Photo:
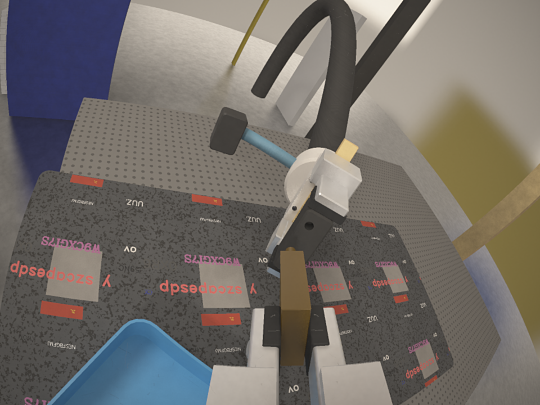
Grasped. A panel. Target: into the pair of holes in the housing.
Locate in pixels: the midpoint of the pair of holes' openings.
(298, 242)
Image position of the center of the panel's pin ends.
(289, 269)
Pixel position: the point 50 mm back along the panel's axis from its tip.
(293, 334)
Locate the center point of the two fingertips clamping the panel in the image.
(292, 323)
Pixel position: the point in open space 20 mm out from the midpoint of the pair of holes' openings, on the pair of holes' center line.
(295, 256)
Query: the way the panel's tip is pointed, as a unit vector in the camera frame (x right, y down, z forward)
[0.02, -0.40, 0.92]
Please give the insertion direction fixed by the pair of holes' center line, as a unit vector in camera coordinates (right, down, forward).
[0.18, -0.33, 0.93]
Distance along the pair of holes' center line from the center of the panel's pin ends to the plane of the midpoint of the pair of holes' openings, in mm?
27.1 mm
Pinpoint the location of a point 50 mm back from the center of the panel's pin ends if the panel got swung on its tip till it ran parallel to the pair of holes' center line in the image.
(276, 328)
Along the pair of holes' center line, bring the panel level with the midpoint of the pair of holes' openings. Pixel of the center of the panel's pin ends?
(294, 248)
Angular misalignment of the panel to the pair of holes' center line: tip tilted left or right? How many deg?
left, 9°
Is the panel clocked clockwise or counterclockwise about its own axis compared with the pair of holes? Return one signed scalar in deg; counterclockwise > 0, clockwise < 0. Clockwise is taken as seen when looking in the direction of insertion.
28
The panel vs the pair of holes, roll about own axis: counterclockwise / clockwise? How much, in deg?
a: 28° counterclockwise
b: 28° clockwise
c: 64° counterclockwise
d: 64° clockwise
a
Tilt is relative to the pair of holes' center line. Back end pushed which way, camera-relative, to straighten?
Toward the camera.
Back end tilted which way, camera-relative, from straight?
Away from the camera.
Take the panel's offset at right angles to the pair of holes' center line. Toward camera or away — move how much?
5.8 mm toward the camera.
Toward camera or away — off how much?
5.8 mm away from the camera.
